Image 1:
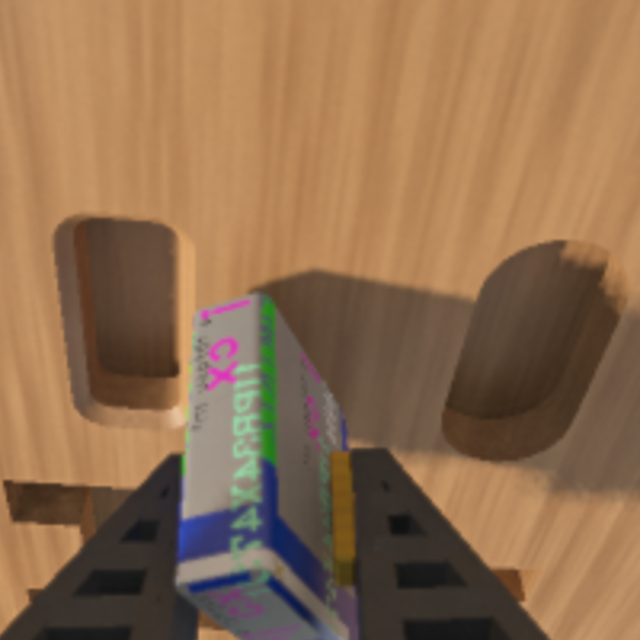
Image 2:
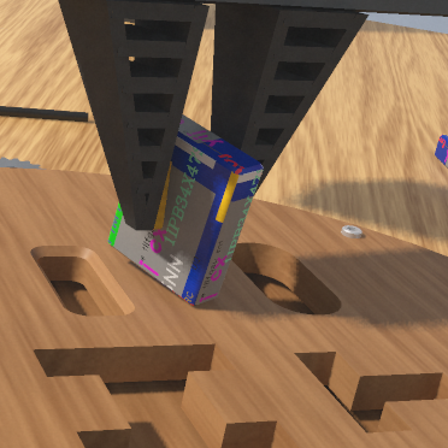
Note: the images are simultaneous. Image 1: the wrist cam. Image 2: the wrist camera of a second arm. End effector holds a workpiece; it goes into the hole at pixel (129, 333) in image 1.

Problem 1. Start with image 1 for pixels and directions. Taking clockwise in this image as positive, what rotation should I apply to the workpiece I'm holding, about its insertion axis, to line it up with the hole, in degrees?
+27°
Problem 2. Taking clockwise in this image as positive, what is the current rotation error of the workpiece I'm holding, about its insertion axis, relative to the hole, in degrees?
-27°
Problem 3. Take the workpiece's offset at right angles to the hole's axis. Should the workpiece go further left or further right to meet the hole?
left
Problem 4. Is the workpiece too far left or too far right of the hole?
right
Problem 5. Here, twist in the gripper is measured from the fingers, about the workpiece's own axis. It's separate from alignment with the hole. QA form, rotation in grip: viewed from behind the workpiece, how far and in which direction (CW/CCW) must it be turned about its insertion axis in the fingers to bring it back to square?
20° CW
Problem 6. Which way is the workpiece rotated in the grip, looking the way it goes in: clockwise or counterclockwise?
counterclockwise
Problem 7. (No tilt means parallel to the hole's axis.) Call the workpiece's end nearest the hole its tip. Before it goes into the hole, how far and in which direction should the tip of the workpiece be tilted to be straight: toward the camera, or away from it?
8° away from the camera
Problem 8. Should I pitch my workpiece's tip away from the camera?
Yes.
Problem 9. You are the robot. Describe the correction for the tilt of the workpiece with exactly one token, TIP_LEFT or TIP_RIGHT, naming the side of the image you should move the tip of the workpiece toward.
TIP_RIGHT
